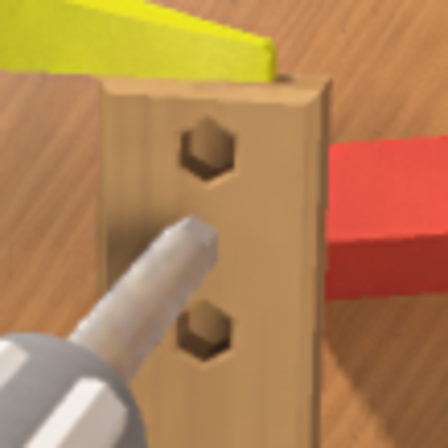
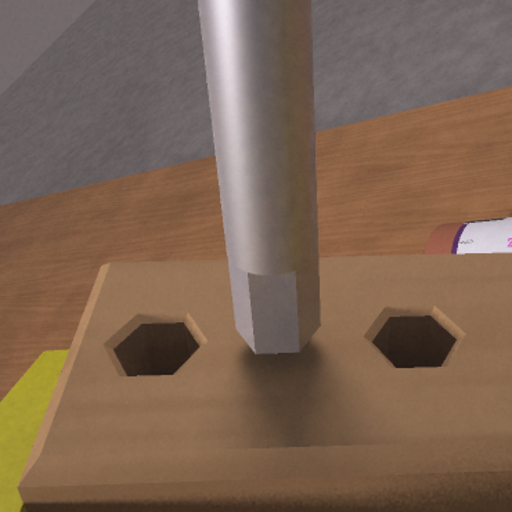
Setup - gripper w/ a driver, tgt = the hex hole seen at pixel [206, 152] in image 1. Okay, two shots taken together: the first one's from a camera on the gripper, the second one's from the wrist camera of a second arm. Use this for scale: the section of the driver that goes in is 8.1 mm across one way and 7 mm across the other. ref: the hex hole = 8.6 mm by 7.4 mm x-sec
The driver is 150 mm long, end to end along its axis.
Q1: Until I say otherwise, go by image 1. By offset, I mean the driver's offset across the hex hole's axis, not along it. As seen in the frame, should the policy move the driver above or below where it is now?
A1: Above

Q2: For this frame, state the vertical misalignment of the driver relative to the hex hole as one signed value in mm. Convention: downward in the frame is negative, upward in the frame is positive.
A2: -12 mm

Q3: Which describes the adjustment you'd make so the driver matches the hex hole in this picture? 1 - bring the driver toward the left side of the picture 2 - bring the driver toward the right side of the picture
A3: 2

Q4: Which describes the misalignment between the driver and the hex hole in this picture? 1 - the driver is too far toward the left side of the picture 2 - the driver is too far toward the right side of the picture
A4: 1

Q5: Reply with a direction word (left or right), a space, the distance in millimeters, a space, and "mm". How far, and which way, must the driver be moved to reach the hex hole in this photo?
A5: right 2 mm
